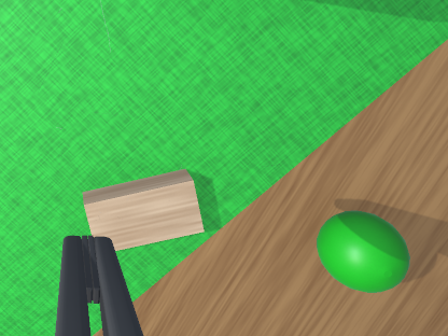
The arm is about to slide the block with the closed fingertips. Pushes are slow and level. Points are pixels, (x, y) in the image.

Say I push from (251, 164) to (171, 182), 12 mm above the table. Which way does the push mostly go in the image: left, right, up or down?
left

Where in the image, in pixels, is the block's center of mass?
(141, 211)

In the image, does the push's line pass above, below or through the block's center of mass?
Above it

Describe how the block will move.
It slides, and turns counterclockwise by about 15° (seen from above).
